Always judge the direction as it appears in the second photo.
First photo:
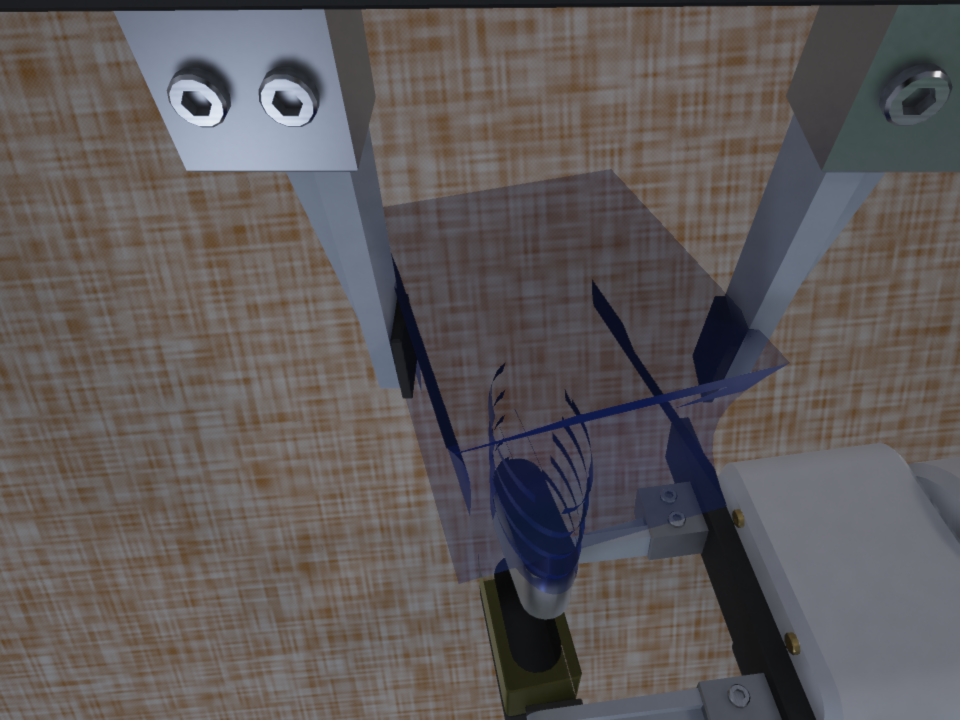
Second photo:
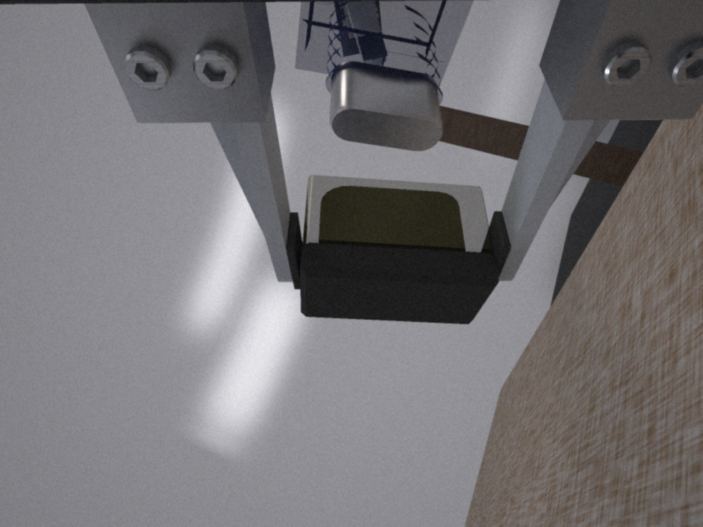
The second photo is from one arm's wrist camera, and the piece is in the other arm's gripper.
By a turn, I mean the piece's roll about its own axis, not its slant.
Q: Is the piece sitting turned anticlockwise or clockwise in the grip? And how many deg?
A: clockwise, 19°

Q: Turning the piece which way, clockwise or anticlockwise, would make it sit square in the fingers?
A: anticlockwise
